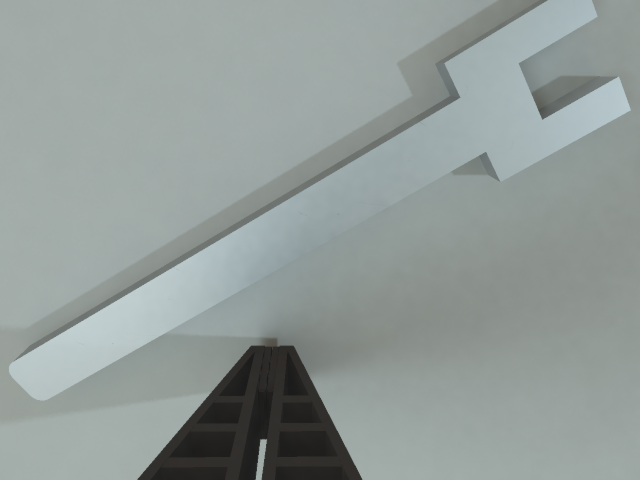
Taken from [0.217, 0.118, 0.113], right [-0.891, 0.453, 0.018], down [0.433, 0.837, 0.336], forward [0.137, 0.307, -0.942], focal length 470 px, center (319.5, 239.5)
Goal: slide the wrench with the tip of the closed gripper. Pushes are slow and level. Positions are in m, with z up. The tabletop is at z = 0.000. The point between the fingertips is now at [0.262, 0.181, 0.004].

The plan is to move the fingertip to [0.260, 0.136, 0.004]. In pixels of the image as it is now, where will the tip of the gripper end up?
[190, 227]

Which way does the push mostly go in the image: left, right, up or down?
up

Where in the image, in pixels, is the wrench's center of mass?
[308, 215]

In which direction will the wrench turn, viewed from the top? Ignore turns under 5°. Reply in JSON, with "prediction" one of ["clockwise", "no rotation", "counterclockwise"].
{"prediction": "clockwise"}

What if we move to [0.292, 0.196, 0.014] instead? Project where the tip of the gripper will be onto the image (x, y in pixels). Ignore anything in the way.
[199, 474]
